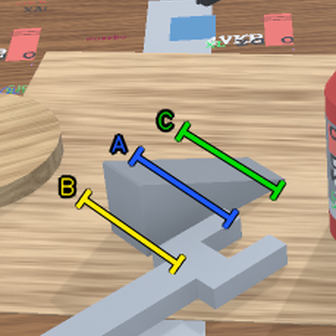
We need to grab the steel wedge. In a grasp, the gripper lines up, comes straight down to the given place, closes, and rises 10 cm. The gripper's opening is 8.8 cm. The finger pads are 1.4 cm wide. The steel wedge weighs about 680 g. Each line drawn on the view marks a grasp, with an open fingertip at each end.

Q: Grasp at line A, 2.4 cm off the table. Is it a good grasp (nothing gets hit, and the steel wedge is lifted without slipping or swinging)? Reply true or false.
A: true
